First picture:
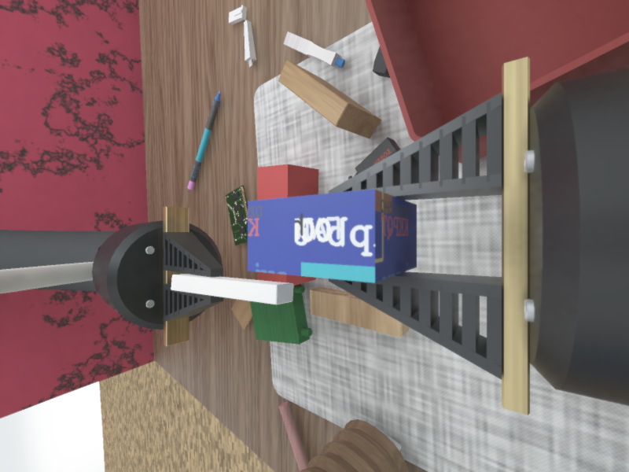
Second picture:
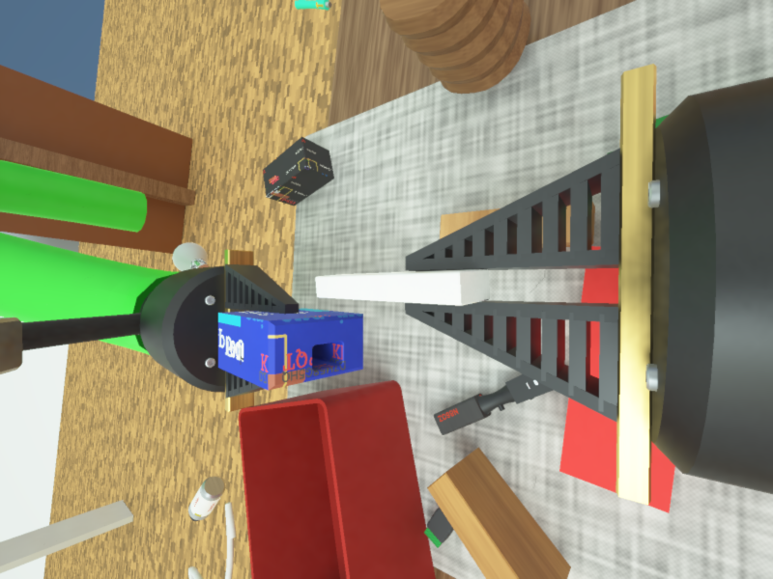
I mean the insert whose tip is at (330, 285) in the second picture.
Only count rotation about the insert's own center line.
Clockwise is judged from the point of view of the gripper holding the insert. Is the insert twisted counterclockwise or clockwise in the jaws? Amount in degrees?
counterclockwise, 5°

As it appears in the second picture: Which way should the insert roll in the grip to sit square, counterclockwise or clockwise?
clockwise

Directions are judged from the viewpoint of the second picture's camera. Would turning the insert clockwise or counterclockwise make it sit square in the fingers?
clockwise
